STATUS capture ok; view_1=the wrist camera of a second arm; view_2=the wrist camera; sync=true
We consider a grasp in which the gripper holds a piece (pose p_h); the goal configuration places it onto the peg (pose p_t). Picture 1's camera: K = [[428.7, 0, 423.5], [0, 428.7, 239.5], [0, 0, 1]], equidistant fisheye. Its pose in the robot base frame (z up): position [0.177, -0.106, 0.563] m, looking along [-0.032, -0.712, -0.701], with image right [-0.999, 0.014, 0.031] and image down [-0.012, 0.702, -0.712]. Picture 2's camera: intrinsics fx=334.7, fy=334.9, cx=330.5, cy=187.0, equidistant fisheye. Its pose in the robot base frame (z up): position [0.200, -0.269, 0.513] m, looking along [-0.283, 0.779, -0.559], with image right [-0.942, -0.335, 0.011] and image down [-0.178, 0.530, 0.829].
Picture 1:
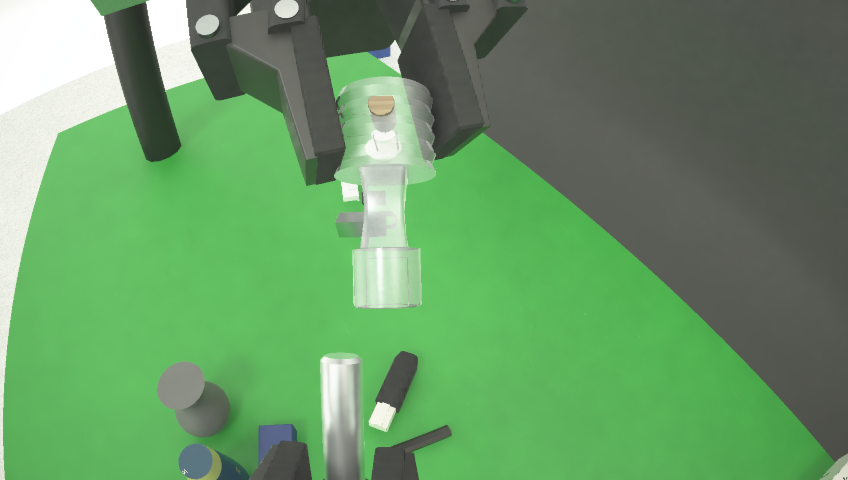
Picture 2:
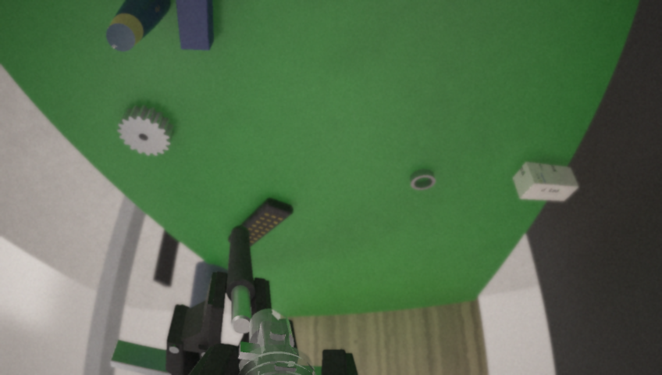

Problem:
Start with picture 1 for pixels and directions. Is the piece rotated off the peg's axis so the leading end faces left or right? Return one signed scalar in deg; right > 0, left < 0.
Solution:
2.1
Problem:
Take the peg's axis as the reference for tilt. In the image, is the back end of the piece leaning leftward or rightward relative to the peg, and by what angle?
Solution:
Leftward, 2.1°
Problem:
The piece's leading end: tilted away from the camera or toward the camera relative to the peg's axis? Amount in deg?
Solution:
0.0 deg
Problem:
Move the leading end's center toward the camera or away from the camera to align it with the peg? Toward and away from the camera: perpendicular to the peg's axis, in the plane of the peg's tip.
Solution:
toward
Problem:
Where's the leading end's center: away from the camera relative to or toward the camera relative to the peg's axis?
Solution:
away
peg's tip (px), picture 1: (341, 355)
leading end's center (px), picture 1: (387, 306)
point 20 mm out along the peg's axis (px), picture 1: (342, 249)
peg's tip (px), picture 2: (241, 325)
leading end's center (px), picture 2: (269, 325)
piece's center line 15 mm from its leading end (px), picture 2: (272, 351)
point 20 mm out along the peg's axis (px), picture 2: (243, 358)
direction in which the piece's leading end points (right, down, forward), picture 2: [-0.22, -0.14, 0.96]
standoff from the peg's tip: 9.0 mm
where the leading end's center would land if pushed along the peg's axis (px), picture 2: (267, 312)
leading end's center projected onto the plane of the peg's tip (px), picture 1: (387, 350)
